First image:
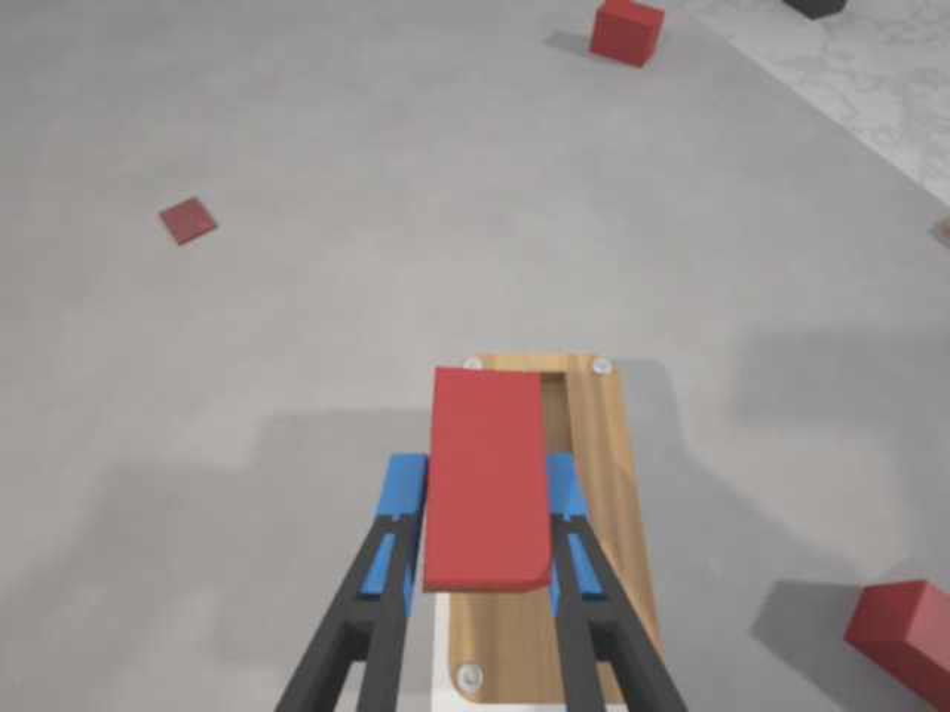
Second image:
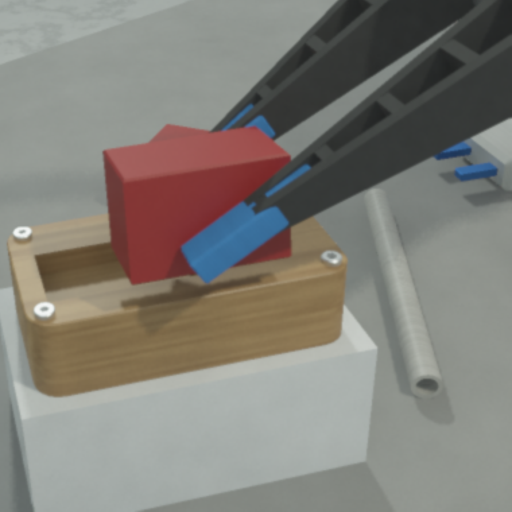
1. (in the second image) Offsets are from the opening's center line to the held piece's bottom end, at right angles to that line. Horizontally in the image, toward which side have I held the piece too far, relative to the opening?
The right.

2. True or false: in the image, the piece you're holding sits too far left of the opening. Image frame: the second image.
False

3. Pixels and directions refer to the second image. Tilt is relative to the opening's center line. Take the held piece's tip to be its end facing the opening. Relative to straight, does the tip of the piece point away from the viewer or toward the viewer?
toward

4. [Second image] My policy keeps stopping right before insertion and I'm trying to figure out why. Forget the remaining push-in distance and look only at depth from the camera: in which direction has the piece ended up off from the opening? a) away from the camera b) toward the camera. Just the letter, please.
b

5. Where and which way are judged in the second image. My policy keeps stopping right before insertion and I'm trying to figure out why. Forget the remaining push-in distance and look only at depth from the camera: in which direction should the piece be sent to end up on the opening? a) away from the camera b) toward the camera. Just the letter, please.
a
